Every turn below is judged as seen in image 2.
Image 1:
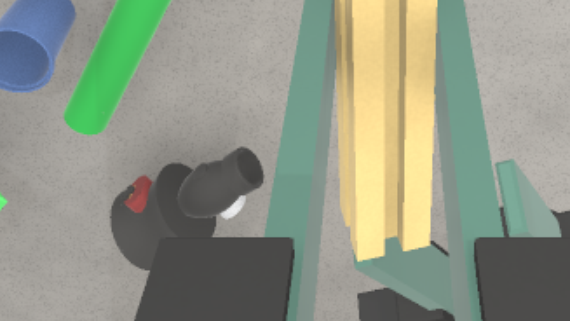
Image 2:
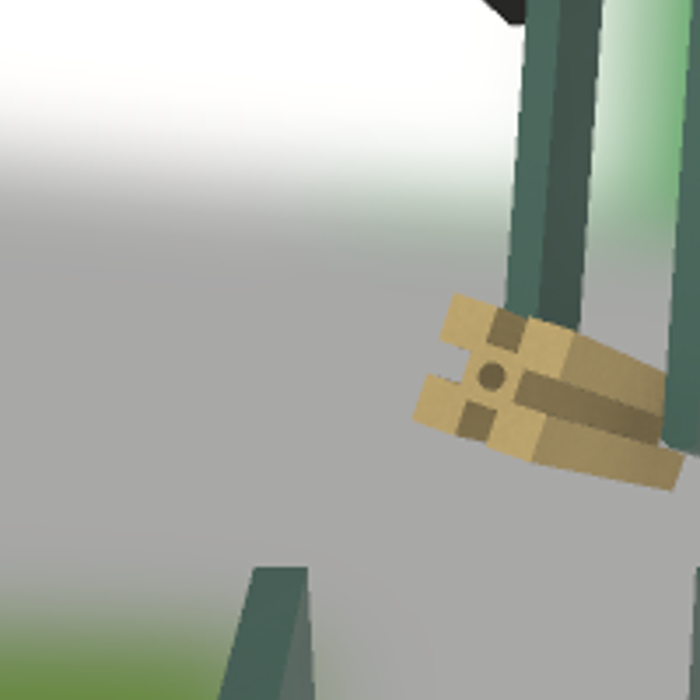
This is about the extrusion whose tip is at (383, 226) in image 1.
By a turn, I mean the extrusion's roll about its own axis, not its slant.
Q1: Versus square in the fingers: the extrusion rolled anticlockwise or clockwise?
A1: Clockwise
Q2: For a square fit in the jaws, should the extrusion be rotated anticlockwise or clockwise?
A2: Anticlockwise
